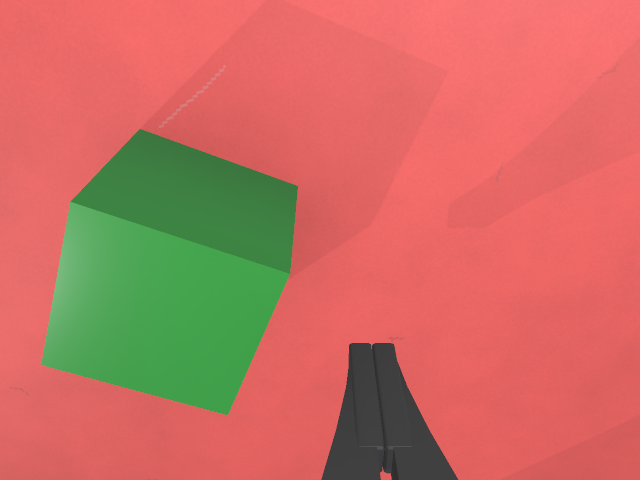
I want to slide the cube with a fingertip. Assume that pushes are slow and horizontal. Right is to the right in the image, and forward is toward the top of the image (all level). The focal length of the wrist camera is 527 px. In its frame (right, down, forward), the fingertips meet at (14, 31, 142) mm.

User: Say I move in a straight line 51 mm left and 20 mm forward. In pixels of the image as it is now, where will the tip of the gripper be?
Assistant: (170, 292)

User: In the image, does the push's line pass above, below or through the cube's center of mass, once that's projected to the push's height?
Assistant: Through it

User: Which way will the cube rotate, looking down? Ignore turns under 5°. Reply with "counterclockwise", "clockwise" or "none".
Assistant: none
